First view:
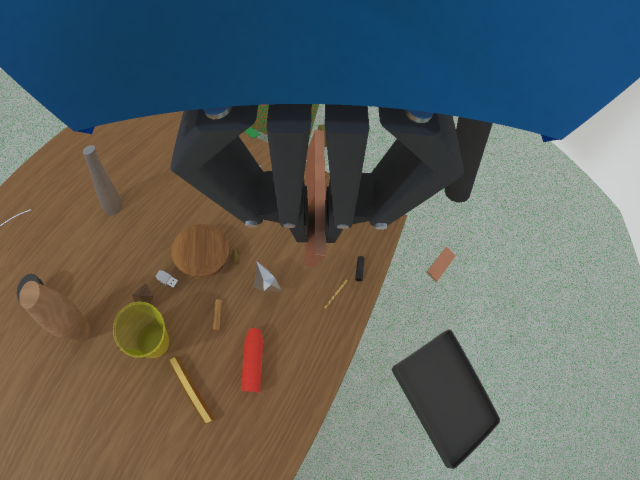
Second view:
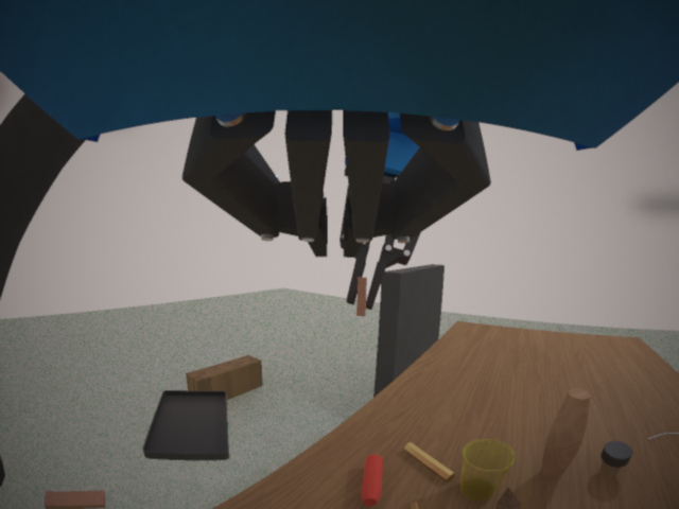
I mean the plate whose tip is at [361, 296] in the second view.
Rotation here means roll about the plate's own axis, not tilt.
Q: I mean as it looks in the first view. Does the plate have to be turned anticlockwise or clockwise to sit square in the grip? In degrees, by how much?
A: 13 deg anticlockwise
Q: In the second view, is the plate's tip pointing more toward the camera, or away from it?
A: Toward
